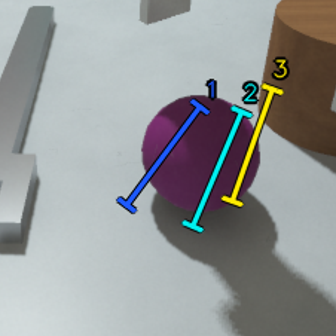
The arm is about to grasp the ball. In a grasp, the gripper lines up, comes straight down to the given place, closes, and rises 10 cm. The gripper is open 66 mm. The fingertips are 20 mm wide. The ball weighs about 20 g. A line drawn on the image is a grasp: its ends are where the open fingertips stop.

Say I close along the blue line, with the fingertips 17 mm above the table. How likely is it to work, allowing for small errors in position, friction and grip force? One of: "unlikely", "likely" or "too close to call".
likely
